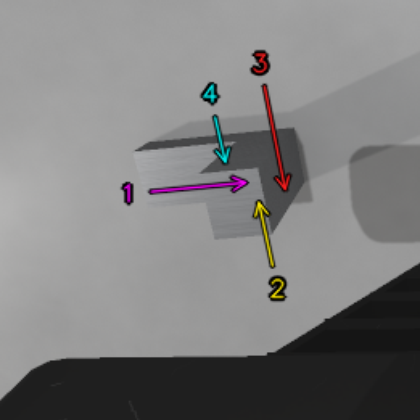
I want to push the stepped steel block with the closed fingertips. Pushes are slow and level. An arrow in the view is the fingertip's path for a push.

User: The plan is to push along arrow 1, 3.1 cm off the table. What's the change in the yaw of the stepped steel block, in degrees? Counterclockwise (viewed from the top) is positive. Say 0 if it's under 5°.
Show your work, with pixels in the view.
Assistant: The push goes from (150, 191) to (245, 182).
In the view, it goes mostly right.
The center of mass is at (235, 175). Projected to the push's height, it's at (226, 184).
The push's line passes through the center of mass.
Pushing right, through the center of mass, slides it with almost no turn.
Answer: 0
